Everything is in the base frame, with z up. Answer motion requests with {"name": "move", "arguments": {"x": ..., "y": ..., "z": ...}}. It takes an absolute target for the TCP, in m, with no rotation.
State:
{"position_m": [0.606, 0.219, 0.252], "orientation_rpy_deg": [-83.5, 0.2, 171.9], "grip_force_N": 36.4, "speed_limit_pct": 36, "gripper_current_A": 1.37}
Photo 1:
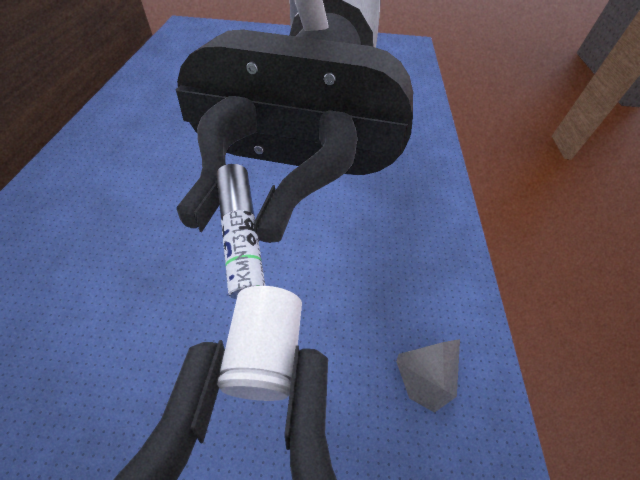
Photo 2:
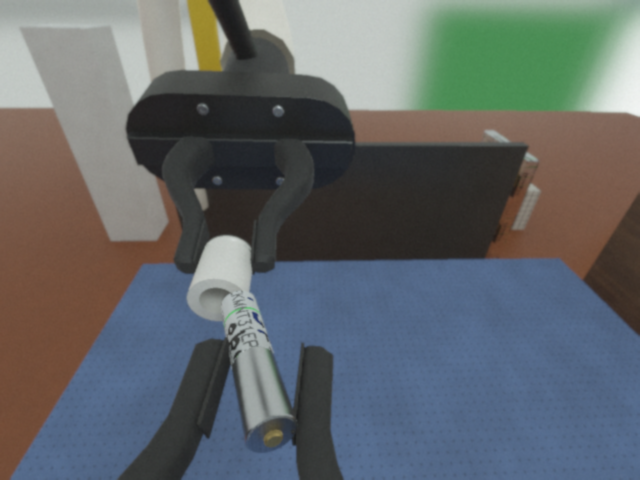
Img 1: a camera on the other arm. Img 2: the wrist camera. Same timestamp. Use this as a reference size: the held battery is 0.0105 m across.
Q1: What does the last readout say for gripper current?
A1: 1.37 A
